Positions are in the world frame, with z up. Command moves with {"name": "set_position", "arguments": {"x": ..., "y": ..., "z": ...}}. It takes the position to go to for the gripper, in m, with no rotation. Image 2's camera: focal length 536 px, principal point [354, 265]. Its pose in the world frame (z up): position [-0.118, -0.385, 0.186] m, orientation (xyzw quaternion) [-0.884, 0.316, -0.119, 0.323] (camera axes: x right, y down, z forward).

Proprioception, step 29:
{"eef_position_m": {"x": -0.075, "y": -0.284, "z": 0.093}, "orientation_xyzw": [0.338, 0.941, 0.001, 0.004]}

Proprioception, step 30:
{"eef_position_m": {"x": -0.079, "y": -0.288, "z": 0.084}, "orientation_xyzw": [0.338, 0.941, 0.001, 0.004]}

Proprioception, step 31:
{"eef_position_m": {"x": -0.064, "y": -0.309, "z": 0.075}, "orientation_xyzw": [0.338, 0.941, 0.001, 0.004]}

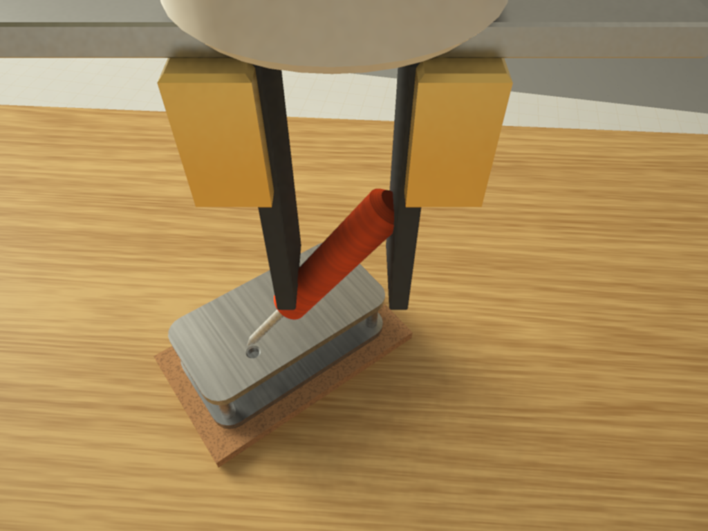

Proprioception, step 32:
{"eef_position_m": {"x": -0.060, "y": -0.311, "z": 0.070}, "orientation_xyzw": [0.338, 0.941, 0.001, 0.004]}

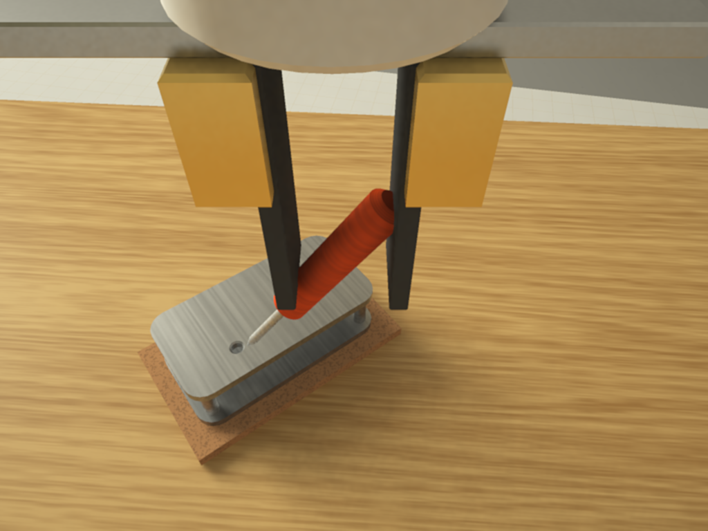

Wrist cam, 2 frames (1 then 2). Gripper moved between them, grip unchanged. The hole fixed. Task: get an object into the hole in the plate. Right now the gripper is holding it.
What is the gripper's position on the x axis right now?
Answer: -0.060 m
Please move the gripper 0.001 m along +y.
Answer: {"name": "set_position", "arguments": {"x": -0.060, "y": -0.310, "z": 0.070}}
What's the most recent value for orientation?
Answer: [0.338, 0.941, 0.001, 0.004]
